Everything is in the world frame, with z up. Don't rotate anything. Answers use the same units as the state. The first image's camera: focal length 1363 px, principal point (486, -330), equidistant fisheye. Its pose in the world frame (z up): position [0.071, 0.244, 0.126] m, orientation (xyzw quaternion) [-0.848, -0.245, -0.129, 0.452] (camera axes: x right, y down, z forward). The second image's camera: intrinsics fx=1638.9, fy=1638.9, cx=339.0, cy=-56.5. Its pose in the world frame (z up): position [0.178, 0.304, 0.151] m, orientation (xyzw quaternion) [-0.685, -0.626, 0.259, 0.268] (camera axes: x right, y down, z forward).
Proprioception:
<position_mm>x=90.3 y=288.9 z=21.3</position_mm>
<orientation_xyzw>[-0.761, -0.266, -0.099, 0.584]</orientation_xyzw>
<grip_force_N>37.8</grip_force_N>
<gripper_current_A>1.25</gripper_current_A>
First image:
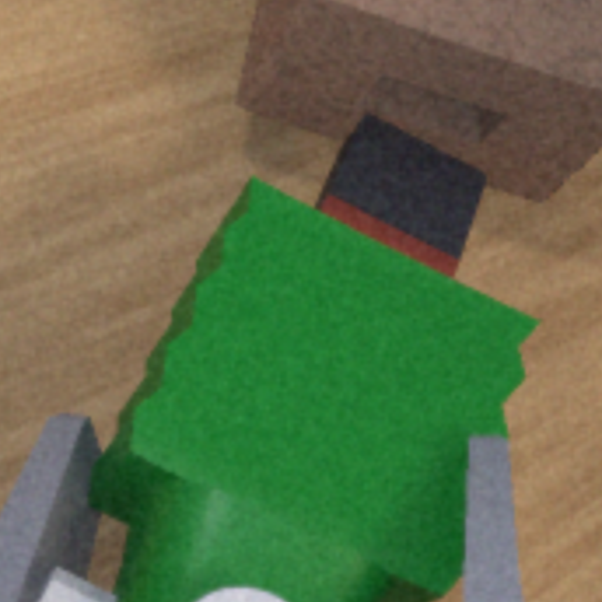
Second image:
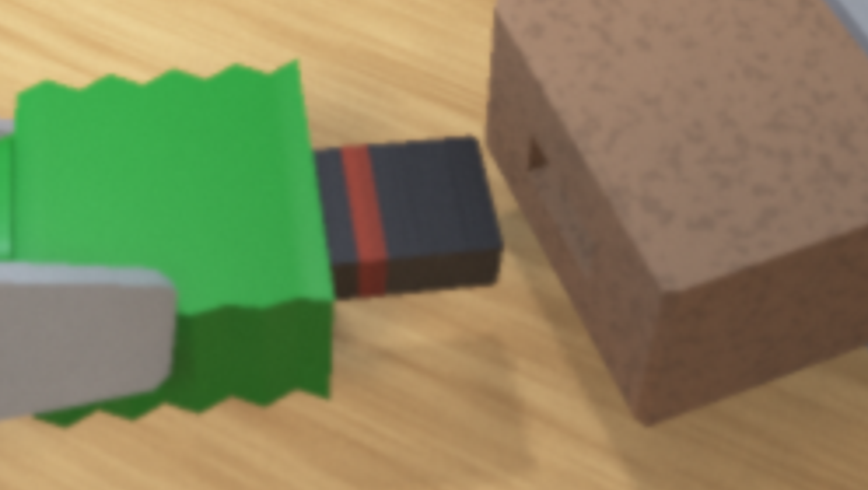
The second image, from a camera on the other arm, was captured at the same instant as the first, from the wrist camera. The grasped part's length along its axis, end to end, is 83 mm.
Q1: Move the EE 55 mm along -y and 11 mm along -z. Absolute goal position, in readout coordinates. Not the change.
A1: x=90.3 y=233.9 z=10.3
